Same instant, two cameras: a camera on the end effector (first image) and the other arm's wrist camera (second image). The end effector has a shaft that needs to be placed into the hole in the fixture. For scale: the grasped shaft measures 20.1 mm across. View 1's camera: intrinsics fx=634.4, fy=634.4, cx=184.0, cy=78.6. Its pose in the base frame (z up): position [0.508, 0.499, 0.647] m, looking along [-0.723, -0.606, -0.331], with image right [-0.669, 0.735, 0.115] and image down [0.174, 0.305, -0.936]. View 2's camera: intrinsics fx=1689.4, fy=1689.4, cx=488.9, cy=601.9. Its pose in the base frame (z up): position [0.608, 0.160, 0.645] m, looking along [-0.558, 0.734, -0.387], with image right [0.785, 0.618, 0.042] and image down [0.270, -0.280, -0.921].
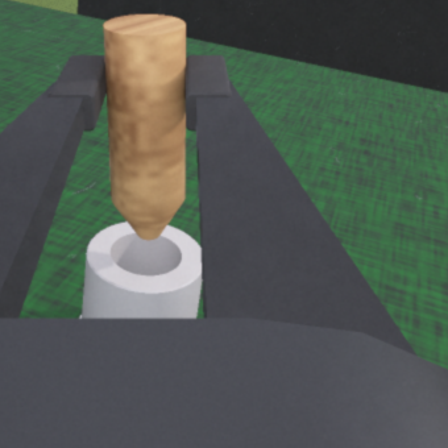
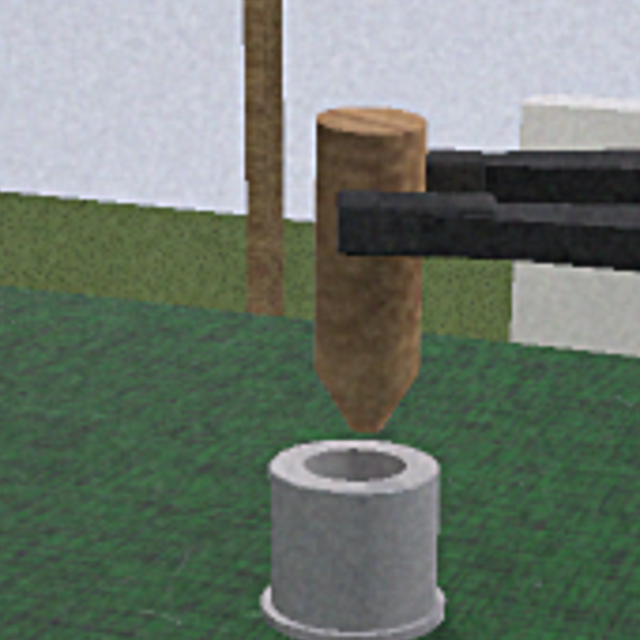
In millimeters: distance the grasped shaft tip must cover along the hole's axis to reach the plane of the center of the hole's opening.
7.8 mm
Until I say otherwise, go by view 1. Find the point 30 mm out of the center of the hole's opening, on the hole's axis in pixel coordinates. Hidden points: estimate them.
(156, 158)
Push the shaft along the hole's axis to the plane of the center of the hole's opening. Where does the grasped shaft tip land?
(146, 257)
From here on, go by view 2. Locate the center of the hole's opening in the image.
(355, 464)
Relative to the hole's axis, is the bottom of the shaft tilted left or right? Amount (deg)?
0°
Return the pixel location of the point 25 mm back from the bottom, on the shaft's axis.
(368, 305)
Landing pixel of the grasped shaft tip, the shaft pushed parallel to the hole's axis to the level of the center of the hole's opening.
(365, 464)
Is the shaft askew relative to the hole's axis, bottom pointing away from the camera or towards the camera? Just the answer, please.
Away
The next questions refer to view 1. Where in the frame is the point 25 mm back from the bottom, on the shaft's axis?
(147, 152)
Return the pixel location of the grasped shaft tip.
(149, 233)
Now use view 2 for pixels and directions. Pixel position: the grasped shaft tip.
(365, 426)
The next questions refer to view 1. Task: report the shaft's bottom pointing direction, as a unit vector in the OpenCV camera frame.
[0.00, 0.94, 0.34]
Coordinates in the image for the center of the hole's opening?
(146, 253)
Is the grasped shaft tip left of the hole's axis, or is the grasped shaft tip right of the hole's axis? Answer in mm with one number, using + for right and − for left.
0.2
